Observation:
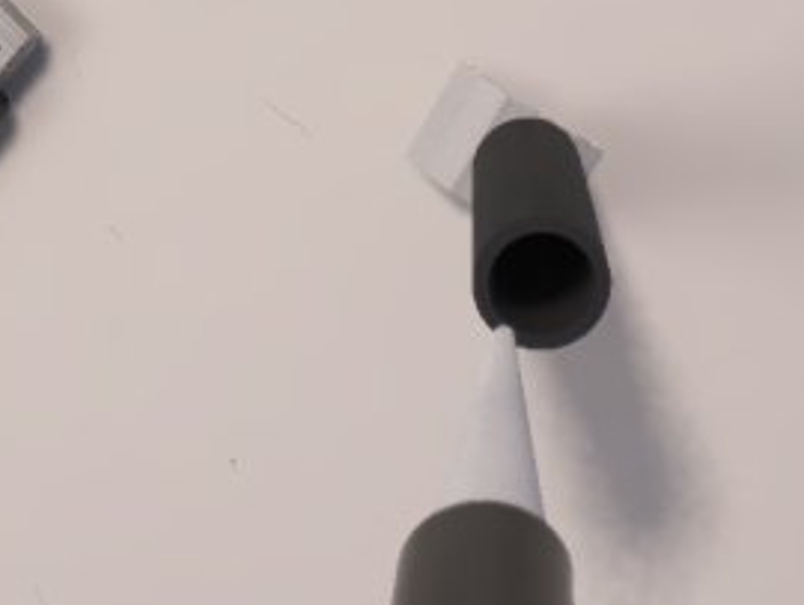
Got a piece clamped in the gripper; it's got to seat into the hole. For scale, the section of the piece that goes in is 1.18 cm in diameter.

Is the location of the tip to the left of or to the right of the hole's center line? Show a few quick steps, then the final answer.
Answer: Tip at (503, 336), hole at (541, 283)
Gap along the axis ≈ 9.0 mm
Pushed straight in, it lands at (502, 313)
Its miss has a component of 42.1 px left
Scale that way ≈ 8.7 px/mm
Offset = 42.1 / 8.7 = 4.8 mm
Answer: left
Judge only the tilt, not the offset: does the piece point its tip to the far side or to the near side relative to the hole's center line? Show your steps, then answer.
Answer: If it were straight, the piece would be seen about 17° from end-on
It's seen about 23° from end-on
Its back end leans 23 - 17 = 6° to the far side, so its tip points to the near side
Answer: near side
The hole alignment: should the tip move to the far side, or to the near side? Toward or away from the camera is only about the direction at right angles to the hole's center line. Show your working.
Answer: Tip at (503, 336), hole at (541, 283)
Gap along the axis ≈ 9.0 mm
Pushed straight in, it lands at (502, 313)
Its miss has a component of 25.7 px to the far side
Scale that way ≈ 8.37 px/mm
Offset = 25.7 / 8.37 = 3.1 mm
Answer: near side
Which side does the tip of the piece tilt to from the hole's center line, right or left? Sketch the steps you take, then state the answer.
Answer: Tip at (503, 336)
50 mm back along its center line: (486, 560)
If it were straight, that would be at (512, 505)
The difference has a component of 32.1 px left
At about 11.5 px/mm, that's 32.1 / 11.5 = 2.8 mm
Its back end leans asin(2.8 / 50) = 3° that way, so its tip points right
Answer: right
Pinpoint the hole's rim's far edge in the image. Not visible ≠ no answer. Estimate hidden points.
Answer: (546, 334)
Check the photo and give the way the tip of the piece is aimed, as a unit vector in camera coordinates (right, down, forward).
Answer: [0.06, -0.42, 0.91]
